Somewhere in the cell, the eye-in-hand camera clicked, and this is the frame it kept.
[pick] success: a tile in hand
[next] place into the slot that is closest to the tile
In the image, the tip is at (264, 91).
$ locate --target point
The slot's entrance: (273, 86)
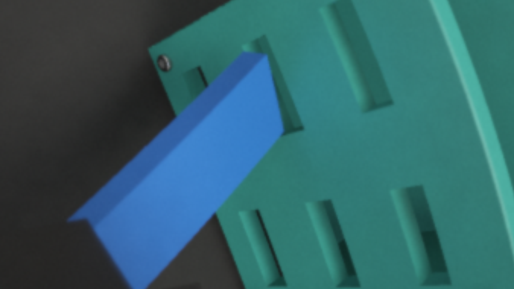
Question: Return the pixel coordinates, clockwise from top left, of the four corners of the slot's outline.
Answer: (241, 45), (265, 34), (304, 129), (279, 136)
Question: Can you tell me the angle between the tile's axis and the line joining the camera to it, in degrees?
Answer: 49
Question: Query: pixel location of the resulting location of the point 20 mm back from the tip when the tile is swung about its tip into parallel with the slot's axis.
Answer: (195, 125)
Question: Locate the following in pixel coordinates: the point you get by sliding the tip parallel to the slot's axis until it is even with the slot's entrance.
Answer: (278, 84)
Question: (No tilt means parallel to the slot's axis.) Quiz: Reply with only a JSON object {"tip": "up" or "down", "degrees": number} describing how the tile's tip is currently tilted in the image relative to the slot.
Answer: {"tip": "up", "degrees": 16}
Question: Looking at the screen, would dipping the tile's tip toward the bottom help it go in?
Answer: Yes
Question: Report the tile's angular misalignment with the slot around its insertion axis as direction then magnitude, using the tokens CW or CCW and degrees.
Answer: CW 27
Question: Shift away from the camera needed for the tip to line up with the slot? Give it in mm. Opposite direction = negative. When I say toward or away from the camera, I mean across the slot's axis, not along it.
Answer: 1.7
